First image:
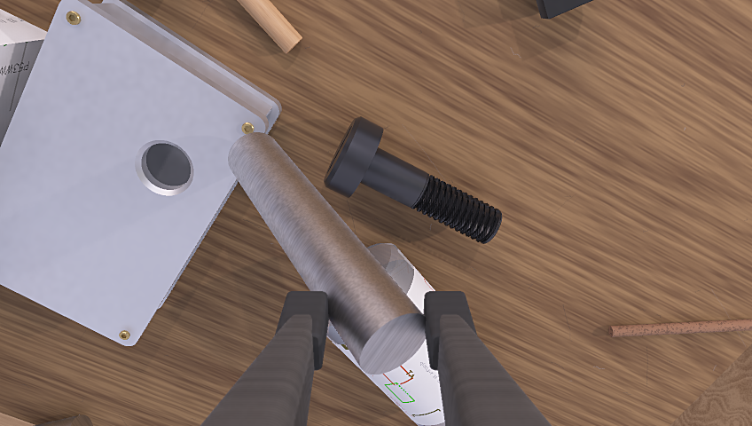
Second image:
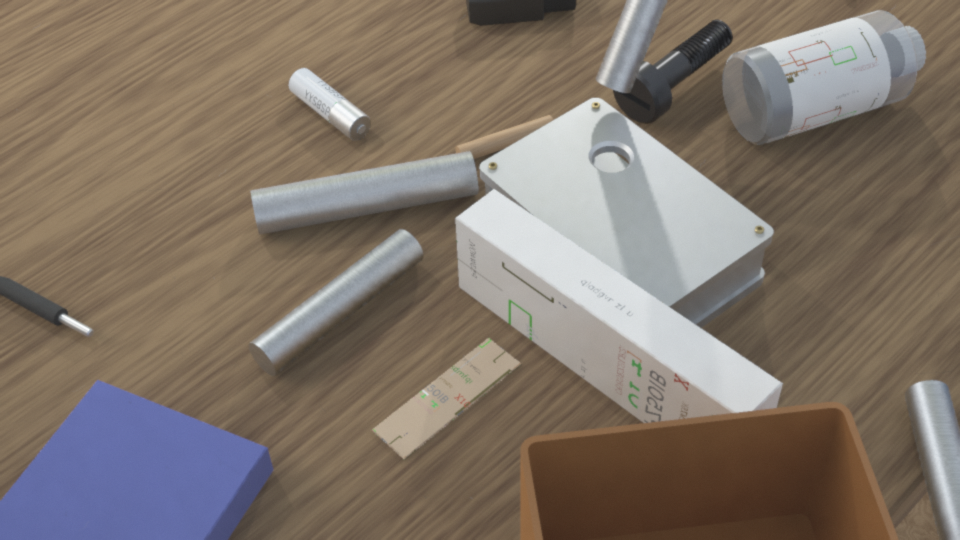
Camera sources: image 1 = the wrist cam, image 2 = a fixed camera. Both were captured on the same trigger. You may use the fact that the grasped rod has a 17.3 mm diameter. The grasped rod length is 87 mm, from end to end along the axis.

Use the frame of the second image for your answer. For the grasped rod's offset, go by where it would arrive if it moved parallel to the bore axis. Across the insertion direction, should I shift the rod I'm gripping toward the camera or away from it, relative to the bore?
I should shift it toward the camera.

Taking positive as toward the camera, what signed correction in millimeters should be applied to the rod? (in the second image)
+35.8 mm

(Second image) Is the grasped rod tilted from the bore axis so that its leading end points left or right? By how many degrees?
left, 17.8 degrees

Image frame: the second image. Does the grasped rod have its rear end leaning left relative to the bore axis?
no

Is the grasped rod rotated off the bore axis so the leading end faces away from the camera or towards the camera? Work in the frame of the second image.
towards

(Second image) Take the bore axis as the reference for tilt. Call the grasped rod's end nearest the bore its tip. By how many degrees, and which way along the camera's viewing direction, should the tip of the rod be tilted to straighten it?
28.7° away from the camera
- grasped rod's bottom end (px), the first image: (254, 156)
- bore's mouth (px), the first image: (164, 168)
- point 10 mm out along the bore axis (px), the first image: (153, 177)
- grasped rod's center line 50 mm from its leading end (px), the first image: (319, 243)
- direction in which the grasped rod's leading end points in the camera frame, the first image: [-0.50, -0.53, 0.68]
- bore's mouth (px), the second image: (611, 156)
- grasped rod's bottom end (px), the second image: (612, 85)
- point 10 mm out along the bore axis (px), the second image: (612, 140)
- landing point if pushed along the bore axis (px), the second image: (611, 103)
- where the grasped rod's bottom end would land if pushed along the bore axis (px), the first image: (261, 147)

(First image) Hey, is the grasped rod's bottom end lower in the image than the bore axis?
no
